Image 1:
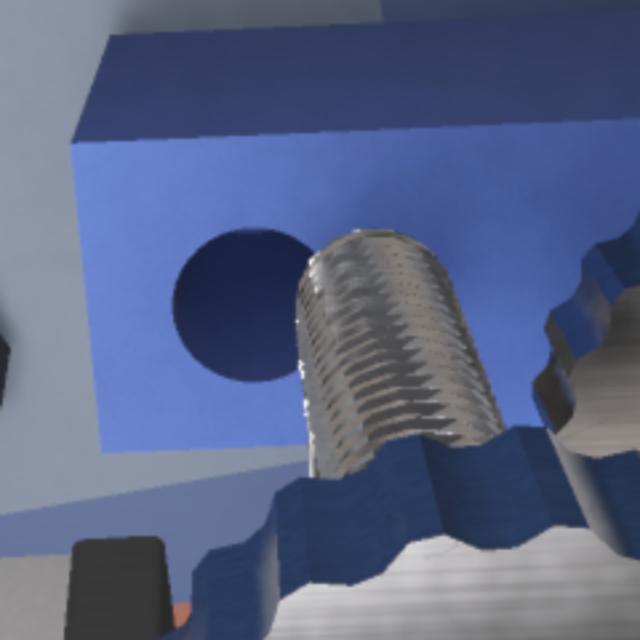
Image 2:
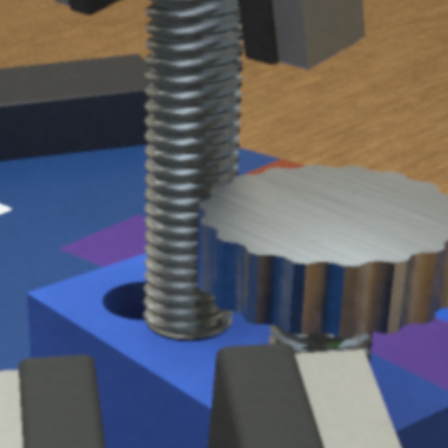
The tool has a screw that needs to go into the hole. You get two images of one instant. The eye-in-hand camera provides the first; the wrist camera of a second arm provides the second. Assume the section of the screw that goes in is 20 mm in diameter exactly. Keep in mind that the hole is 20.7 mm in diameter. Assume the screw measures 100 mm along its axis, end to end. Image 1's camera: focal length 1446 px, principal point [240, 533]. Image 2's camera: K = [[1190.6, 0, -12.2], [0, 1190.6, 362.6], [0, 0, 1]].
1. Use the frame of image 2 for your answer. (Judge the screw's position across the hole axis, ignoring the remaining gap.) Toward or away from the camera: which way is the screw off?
Toward the camera
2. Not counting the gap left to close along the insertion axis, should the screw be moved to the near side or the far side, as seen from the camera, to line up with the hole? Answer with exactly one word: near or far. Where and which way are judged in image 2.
far
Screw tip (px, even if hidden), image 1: [372, 301]
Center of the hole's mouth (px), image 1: [253, 307]
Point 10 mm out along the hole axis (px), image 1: [255, 337]
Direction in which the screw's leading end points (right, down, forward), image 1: [0.00, -0.50, 0.87]
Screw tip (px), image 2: [188, 322]
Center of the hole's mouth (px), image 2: [146, 300]
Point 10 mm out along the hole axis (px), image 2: [146, 261]
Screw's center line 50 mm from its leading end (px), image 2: [193, 105]
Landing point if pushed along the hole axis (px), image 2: [188, 323]
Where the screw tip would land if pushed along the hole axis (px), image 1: [372, 300]
